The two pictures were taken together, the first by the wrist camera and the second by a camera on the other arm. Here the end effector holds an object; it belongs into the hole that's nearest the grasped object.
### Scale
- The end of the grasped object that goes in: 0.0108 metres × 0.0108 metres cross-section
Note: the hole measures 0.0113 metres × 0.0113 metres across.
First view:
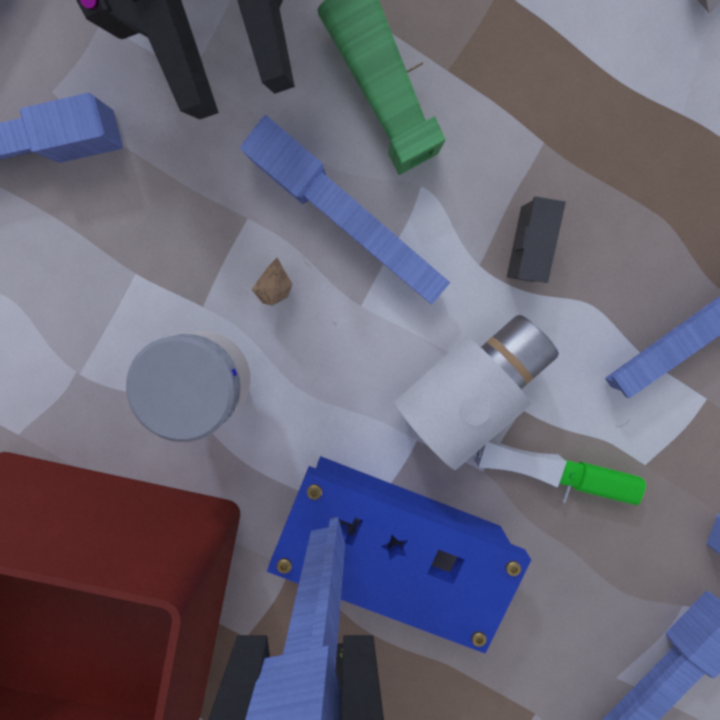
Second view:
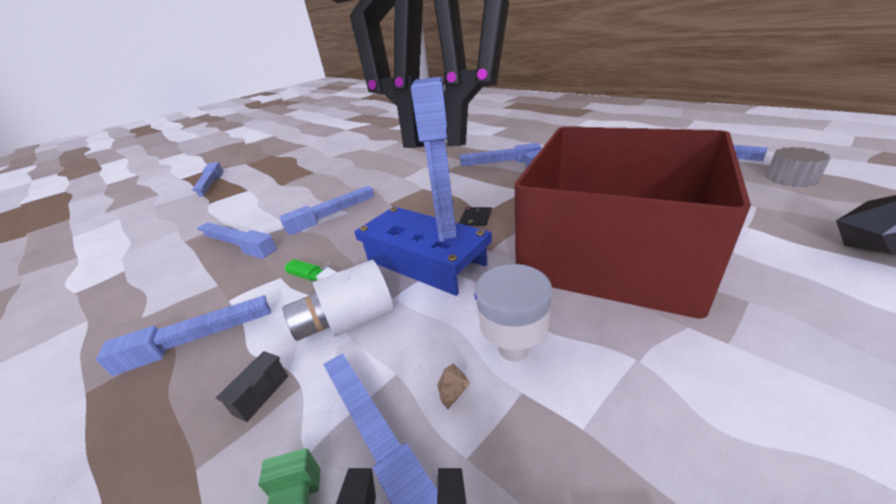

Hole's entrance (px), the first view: [344, 527]
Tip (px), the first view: [327, 533]
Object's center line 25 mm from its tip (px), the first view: [320, 575]
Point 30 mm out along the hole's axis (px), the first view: [339, 575]
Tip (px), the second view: [448, 236]
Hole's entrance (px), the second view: [442, 245]
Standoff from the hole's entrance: 9 mm
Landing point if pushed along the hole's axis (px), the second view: [449, 247]
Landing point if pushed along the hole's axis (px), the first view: [328, 522]

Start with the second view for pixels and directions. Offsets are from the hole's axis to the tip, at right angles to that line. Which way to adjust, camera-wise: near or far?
Far.

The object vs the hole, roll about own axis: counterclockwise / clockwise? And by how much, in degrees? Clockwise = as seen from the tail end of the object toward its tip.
35 degrees counterclockwise

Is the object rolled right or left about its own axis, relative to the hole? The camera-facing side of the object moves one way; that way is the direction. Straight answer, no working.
Right

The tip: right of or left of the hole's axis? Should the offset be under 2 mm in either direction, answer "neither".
Right

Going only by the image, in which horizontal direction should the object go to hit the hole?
Leftward

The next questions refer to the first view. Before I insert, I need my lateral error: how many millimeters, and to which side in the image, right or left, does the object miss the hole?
6 mm, left

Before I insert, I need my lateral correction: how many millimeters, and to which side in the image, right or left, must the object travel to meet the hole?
6 mm, right
